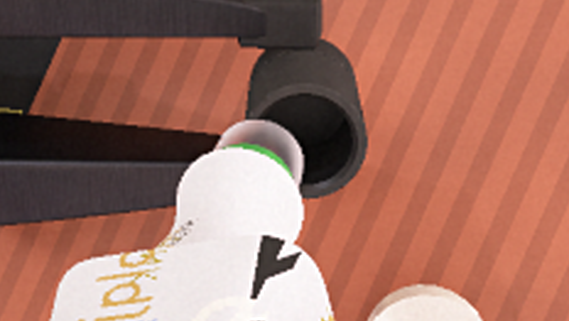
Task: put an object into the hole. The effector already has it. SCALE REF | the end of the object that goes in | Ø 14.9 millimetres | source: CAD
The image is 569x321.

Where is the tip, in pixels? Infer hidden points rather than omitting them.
(261, 156)
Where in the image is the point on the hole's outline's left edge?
(256, 141)
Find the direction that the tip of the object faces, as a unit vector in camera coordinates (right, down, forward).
[0.25, -0.29, 0.92]
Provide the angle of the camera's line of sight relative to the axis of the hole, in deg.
22
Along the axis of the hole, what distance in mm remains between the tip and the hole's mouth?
10.1 mm
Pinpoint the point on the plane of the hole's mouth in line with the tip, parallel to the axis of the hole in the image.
(262, 134)
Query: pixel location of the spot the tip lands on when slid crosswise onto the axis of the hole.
(305, 165)
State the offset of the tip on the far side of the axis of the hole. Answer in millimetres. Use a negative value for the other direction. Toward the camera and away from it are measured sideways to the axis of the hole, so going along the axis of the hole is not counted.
-1.4
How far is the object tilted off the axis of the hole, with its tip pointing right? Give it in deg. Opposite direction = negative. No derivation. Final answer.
8
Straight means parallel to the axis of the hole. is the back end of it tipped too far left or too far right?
left
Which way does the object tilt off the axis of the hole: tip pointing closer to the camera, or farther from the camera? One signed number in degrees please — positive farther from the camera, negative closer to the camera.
0
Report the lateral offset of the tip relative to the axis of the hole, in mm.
7.5
